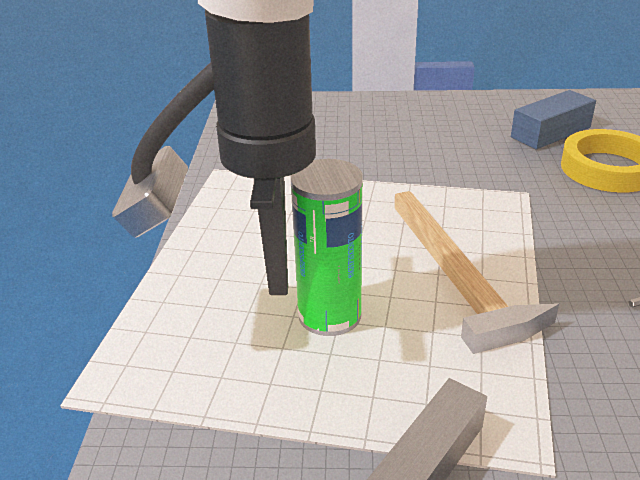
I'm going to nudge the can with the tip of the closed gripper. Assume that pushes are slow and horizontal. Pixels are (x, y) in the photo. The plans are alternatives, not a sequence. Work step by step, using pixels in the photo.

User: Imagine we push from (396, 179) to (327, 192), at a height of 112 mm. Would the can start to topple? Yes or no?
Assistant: Center of mass: (328, 250)
The push is 112 mm up, and the edge of the base is 26 mm past the center of mass.
Tipping takes table friction over about 0.2, and most tables have more.
Answer: Yes

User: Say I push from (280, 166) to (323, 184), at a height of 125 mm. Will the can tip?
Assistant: Center of mass: (328, 250)
The push is 125 mm up, and the edge of the base is 26 mm past the center of mass.
Tipping takes table friction over about 0.2, and most tables have more.
Answer: Yes.
